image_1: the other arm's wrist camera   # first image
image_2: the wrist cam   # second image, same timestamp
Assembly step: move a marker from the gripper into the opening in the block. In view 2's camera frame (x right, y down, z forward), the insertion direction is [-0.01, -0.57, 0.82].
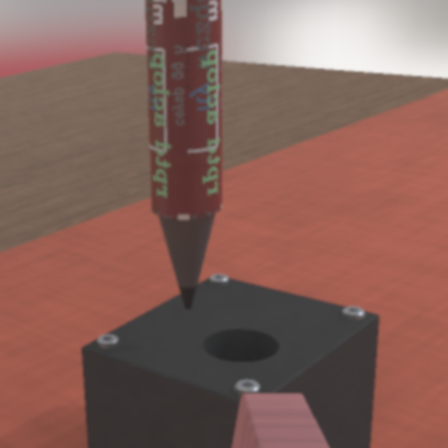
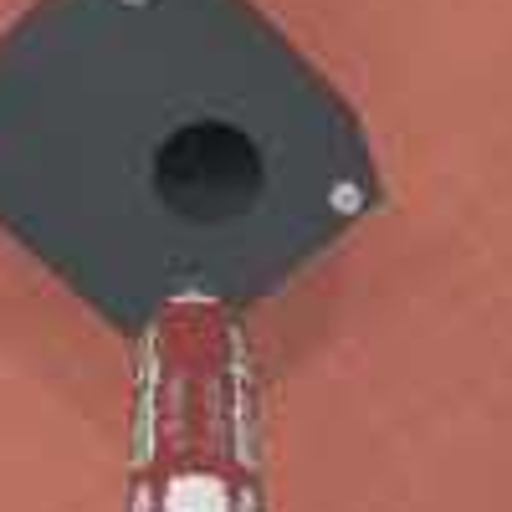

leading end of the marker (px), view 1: (188, 307)
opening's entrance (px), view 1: (240, 345)
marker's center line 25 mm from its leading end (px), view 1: (186, 222)
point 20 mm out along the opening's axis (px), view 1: (241, 279)
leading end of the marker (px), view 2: (192, 267)
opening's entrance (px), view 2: (208, 173)
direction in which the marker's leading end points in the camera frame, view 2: [-0.01, -0.57, 0.82]
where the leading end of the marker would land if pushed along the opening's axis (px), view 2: (192, 241)
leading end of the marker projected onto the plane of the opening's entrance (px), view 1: (188, 344)

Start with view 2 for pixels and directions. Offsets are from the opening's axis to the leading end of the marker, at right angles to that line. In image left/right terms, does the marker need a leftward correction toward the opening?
No

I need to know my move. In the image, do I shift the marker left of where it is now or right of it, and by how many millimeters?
Right of it, 3.4 mm

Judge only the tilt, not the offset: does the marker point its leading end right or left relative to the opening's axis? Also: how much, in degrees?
0.0 degrees

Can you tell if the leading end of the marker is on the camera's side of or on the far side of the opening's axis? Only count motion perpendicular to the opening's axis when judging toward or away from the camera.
far side

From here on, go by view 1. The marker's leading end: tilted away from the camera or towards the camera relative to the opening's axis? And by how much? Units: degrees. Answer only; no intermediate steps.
0.0 degrees

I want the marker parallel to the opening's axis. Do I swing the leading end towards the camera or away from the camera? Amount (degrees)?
0.0 degrees
